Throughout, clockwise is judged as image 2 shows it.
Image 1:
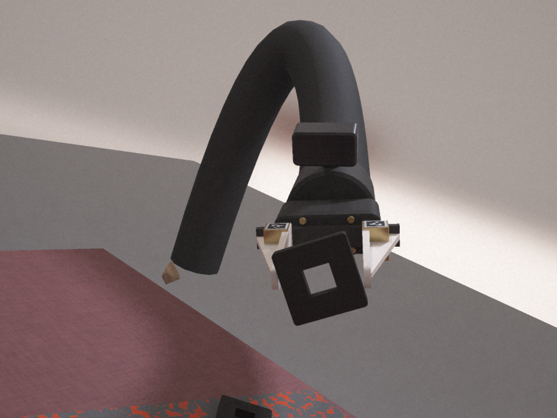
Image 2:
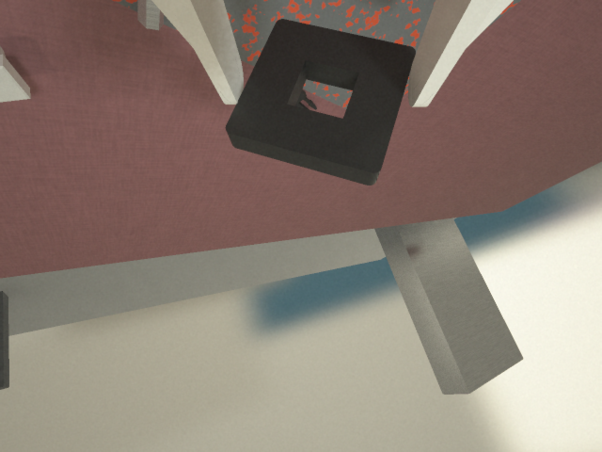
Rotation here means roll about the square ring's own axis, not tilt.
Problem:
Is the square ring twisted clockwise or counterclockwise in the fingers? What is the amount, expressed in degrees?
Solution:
clockwise, 16°
